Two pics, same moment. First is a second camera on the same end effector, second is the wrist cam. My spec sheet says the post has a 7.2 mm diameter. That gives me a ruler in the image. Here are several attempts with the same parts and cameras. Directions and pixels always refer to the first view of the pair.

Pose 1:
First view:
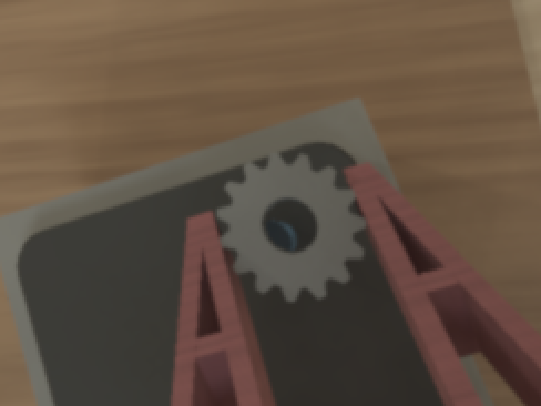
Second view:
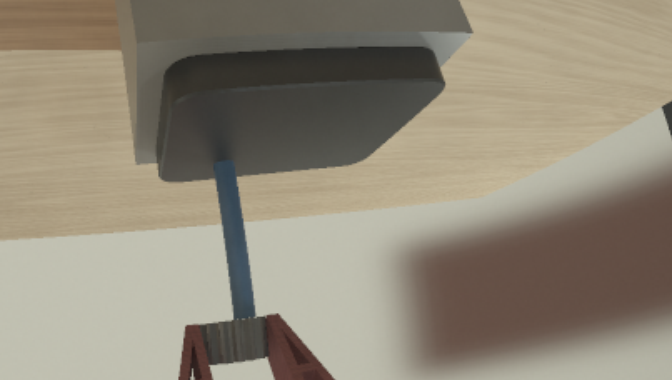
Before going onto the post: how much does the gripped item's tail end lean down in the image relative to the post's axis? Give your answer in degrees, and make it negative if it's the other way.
0

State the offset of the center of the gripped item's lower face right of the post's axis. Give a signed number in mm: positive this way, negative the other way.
3.7

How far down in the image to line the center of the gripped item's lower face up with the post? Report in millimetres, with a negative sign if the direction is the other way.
2.8

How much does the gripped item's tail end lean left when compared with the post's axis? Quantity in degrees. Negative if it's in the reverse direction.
0

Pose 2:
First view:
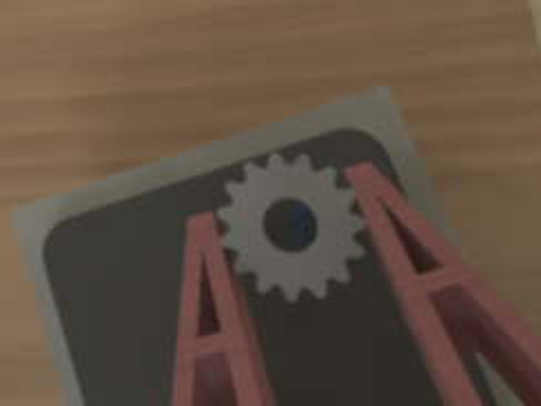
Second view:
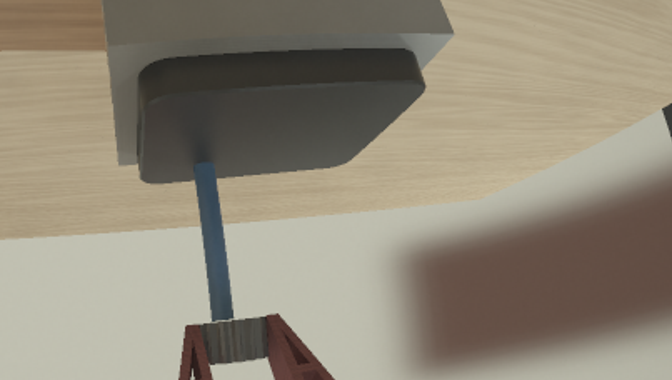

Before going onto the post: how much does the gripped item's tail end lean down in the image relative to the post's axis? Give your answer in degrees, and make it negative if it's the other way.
0

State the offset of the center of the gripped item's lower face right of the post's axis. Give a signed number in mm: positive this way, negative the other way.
-2.9

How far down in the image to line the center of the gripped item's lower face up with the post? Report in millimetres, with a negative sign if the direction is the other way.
-0.2

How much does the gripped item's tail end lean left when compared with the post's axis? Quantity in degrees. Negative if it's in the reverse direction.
0

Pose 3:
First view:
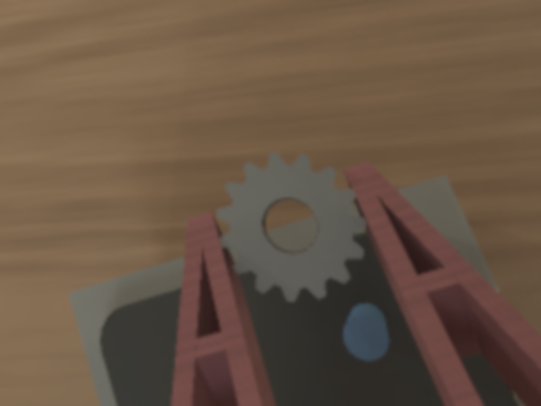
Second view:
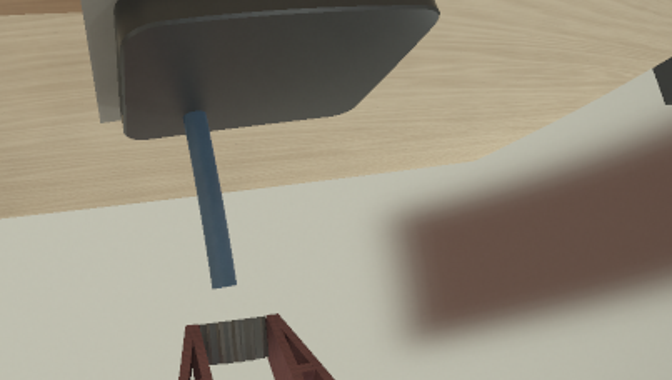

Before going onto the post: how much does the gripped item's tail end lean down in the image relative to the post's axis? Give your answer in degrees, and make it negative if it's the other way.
2

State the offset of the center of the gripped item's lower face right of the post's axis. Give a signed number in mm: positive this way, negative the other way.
-9.7

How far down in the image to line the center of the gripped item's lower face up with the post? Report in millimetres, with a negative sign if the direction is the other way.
18.0

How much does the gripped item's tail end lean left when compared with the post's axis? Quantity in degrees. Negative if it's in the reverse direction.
-3

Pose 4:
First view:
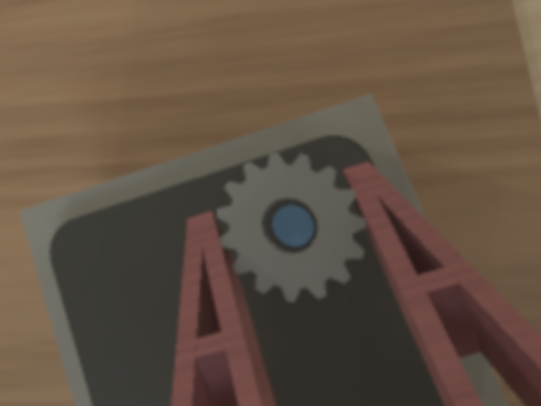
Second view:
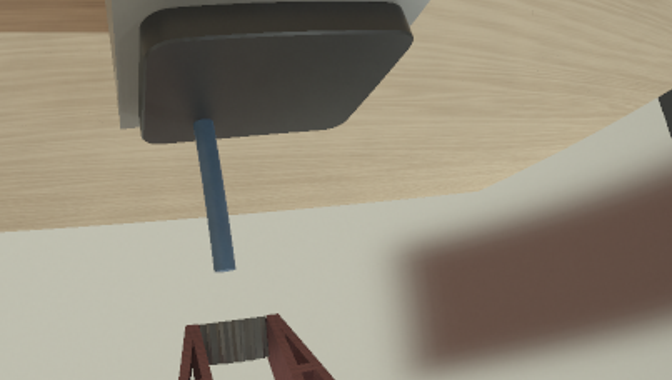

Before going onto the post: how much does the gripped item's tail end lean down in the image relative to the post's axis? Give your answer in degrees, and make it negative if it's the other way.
0

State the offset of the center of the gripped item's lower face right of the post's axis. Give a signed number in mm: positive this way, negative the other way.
0.0

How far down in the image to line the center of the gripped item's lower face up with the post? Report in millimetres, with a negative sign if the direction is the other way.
0.0

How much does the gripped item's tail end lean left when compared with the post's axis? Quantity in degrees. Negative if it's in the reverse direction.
0

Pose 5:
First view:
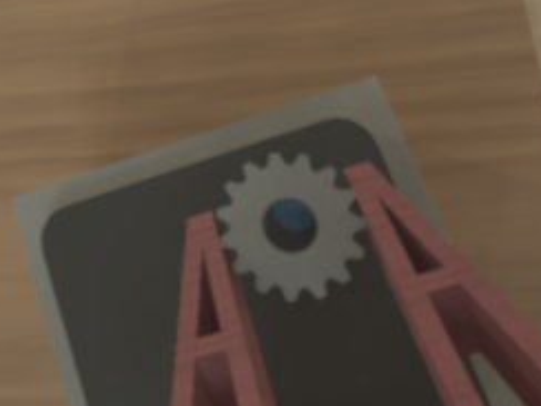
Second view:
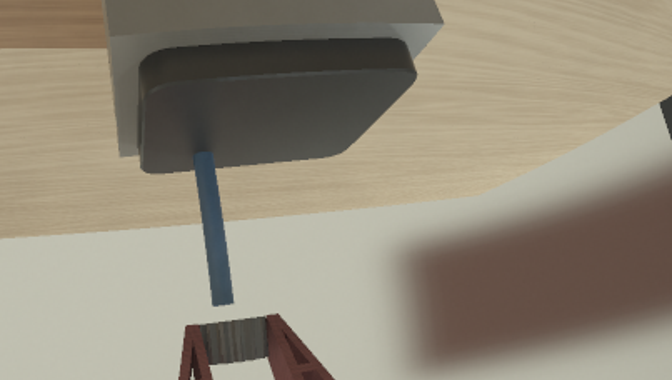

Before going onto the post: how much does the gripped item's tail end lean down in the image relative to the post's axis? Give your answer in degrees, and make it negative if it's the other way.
0

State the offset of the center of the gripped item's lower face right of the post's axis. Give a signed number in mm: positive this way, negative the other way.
-0.6

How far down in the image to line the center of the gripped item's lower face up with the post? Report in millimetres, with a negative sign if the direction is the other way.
-2.8

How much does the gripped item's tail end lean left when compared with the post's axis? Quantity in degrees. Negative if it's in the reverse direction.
0
